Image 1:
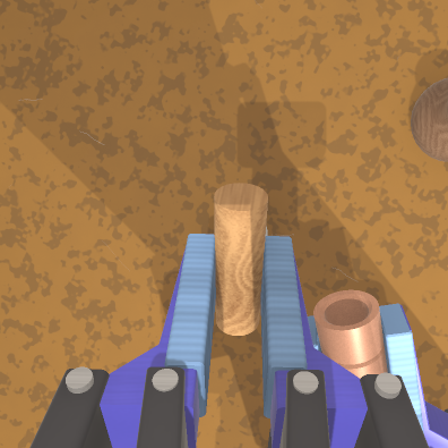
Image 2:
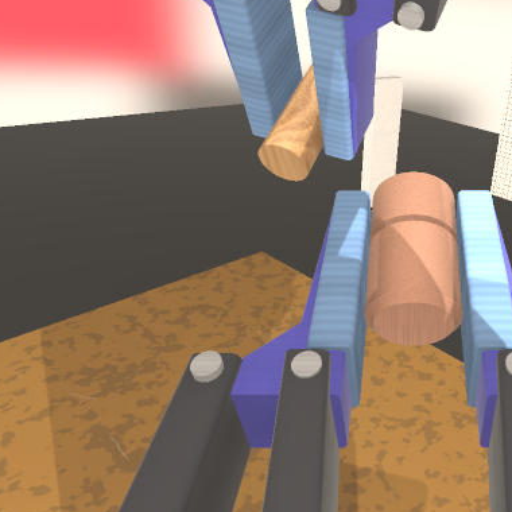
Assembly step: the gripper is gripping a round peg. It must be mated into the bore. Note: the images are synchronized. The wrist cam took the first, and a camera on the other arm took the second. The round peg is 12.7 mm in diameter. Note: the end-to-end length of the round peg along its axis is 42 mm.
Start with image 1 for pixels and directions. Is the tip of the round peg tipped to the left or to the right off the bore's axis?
Left
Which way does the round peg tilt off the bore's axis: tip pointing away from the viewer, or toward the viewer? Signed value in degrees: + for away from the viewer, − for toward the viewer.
11.1
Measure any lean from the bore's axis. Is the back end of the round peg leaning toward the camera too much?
Yes
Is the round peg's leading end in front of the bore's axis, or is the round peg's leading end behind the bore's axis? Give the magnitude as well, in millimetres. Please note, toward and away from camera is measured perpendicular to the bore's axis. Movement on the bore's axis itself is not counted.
1 mm in front
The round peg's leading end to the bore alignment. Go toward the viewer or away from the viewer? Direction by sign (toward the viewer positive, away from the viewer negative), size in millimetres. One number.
-1
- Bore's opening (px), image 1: x=345, y=309
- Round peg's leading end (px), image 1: x=237, y=319
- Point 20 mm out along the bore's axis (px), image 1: x=335, y=251
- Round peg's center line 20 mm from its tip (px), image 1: x=239, y=266
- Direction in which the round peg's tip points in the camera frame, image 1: [-0.05, 0.78, 0.63]
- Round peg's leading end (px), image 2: x=283, y=163
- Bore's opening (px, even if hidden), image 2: x=413, y=202
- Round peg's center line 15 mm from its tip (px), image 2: x=307, y=119
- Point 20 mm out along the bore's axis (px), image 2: x=413, y=147
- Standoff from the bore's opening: 7 mm
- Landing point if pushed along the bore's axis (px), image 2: x=278, y=182
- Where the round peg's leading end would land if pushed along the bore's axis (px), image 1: x=243, y=336
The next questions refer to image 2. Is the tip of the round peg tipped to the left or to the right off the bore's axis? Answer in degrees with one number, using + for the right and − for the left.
-15.0
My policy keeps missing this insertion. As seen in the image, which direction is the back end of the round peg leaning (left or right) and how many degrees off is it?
Right, 15.0 degrees
